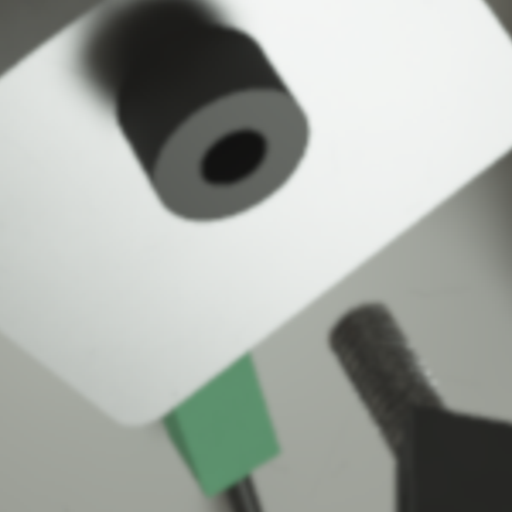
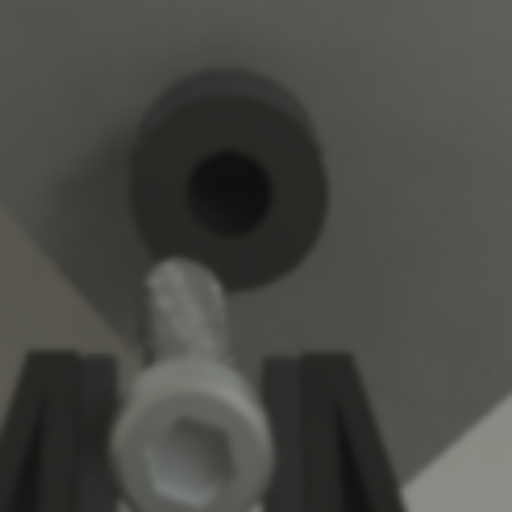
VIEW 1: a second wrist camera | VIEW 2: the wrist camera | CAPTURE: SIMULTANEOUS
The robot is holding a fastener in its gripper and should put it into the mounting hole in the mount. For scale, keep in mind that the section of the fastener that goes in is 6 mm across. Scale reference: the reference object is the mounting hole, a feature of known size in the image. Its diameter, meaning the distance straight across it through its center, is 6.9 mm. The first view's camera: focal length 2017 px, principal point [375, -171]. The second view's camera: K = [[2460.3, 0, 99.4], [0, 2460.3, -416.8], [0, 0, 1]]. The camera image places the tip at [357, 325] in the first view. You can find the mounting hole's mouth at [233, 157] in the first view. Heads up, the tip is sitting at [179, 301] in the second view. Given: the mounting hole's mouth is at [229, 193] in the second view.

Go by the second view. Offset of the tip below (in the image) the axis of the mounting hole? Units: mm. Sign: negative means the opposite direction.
+0.8

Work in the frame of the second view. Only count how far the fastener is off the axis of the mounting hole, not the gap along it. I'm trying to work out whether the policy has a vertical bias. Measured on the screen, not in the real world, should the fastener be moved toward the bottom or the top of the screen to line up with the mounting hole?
Top

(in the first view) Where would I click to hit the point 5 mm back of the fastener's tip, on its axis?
[384, 370]

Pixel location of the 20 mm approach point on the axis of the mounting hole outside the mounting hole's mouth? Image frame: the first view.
[326, 310]

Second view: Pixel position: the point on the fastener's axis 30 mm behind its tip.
[191, 461]

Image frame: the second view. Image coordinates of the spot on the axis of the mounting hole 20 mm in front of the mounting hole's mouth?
[233, 267]

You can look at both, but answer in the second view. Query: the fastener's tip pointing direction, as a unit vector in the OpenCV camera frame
[0.01, -0.01, 1.00]

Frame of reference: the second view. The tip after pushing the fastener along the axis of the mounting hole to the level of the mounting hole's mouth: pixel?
[180, 202]

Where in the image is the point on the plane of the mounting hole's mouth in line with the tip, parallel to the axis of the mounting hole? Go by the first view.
[234, 126]

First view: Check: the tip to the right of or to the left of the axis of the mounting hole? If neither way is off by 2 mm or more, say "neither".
neither
